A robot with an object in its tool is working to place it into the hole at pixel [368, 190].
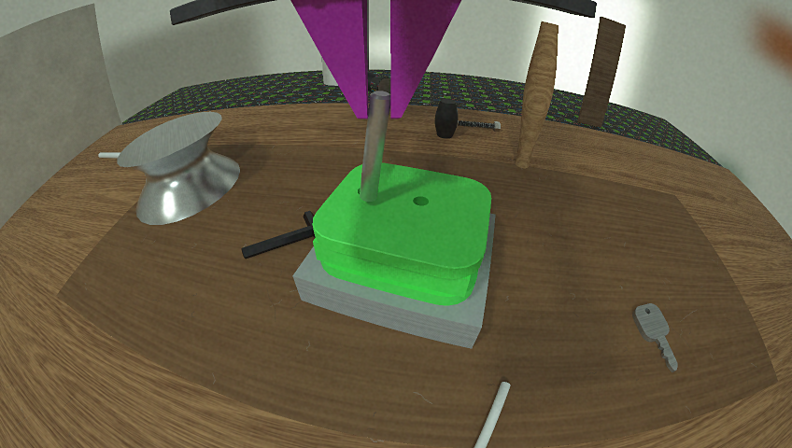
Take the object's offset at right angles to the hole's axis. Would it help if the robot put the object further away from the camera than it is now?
Yes
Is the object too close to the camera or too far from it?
Too close
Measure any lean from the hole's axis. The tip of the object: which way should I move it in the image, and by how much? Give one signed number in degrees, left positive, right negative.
-7.3°
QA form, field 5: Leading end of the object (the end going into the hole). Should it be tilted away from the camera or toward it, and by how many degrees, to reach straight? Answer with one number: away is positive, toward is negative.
-3.6°
